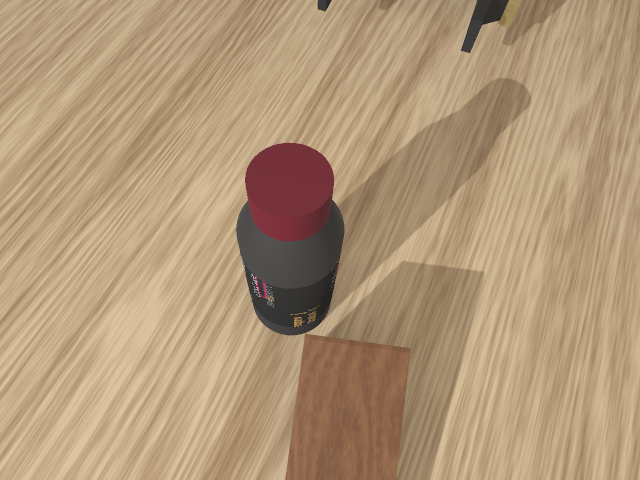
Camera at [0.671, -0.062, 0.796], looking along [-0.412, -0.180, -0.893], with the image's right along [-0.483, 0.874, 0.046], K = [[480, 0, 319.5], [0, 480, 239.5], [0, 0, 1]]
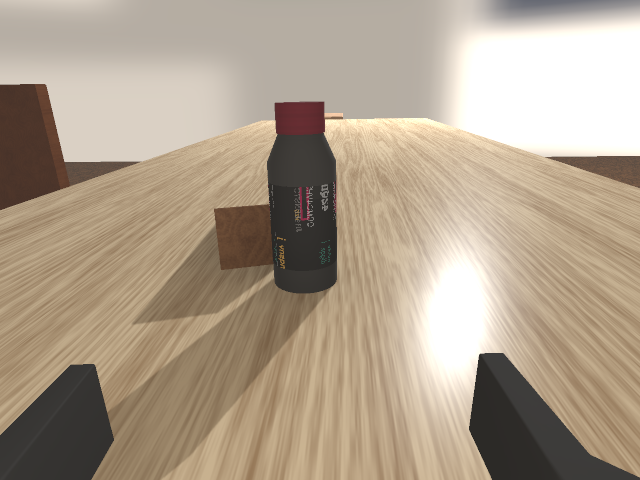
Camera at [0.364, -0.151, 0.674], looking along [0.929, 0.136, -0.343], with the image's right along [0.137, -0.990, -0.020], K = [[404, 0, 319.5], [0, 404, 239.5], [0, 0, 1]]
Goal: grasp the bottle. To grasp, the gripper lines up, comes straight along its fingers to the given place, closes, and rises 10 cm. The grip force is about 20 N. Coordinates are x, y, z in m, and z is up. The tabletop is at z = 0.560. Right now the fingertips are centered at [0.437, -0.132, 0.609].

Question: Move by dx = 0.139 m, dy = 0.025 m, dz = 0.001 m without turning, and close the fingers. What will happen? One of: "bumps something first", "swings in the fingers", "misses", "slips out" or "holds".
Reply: misses

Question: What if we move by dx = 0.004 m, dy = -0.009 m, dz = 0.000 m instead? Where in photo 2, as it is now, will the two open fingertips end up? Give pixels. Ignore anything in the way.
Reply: [149, 396] and [509, 385]

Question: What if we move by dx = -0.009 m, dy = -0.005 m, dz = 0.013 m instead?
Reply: [86, 385] and [516, 373]

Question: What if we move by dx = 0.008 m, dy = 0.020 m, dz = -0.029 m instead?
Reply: [79, 461] and [382, 452]

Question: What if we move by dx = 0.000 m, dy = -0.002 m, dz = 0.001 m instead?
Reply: [111, 400] and [482, 389]

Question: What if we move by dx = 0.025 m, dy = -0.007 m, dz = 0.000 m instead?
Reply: [181, 343] and [479, 335]

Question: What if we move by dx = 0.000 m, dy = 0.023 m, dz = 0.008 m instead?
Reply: [3, 367] and [371, 357]

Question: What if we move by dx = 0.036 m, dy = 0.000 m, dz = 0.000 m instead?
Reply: [177, 320] and [448, 313]
